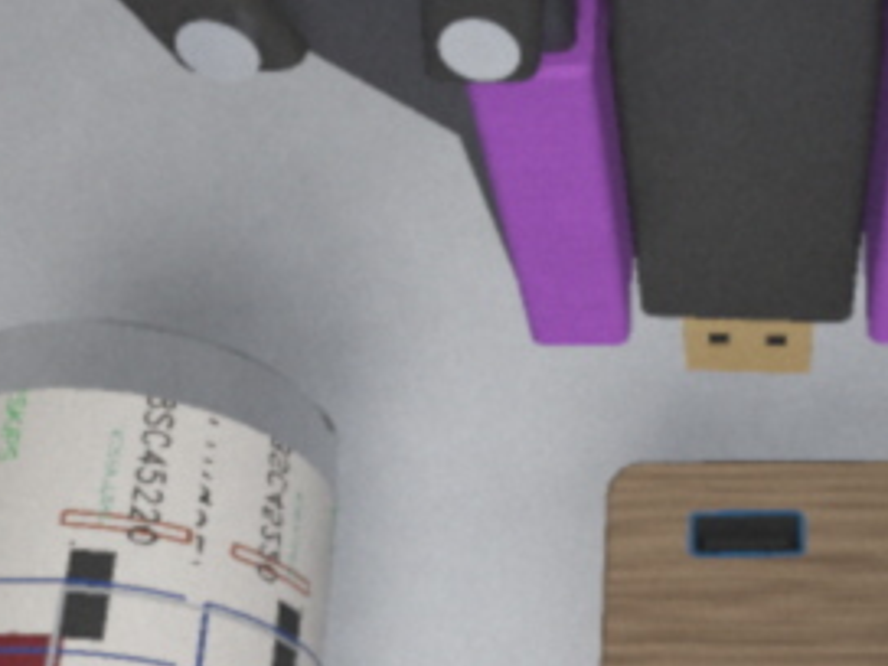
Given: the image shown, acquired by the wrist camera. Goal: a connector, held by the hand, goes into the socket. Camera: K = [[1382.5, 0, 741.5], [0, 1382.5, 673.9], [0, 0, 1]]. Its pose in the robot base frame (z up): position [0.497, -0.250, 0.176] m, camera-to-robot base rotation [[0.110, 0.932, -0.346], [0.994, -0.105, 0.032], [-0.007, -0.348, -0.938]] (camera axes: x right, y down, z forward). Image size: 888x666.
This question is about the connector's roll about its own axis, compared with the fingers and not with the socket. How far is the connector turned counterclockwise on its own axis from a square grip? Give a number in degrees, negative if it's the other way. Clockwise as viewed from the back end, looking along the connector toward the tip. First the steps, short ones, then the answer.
Across its tip, its midline runs from (686, 351) to (811, 355)
Square in the fingers, that would run from (686, 354) to (811, 353)
So it's rolled about 3° clockwise
Answer: -3
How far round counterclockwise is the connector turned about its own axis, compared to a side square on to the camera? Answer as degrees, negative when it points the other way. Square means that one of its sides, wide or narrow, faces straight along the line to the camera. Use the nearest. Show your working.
Across its tip, its midline runs from (686, 351) to (811, 355)
Square to the camera, that would run from (686, 354) to (811, 353)
So it's rolled about 3° clockwise
Answer: -3
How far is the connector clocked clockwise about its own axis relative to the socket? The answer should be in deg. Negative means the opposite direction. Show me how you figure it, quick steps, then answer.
Across its tip, its midline runs from (686, 351) to (811, 355)
Matched to the socket, that would run from (686, 354) to (811, 353)
So it's rolled about 3° clockwise
Answer: 3
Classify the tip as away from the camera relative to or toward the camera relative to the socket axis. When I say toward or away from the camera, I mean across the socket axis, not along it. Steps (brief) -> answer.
Tip at (748, 353), socket at (746, 533)
Gap along the axis ≈ 29.2 mm
Pushed straight in, it lands at (749, 496)
Its miss has a component of 37.7 px away from the camera
Scale that way ≈ 7.77 px/mm
Offset = 37.7 / 7.77 = 4.9 mm
Answer: Away
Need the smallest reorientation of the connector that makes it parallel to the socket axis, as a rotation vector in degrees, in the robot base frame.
[0, 0, 0]
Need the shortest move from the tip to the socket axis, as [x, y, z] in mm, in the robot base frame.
[4.8, -0.8, 0.0]
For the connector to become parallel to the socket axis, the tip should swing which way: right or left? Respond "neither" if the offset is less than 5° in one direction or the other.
neither
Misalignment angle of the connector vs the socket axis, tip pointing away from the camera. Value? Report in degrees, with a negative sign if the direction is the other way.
0
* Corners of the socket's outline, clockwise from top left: (693, 515), (800, 514), (800, 552), (693, 552)
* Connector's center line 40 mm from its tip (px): (747, 26)
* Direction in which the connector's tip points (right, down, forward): [0.01, 0.35, 0.94]
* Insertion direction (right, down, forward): [0.01, 0.35, 0.94]
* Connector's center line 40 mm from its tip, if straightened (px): (747, 26)
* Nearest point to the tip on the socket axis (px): (745, 397)
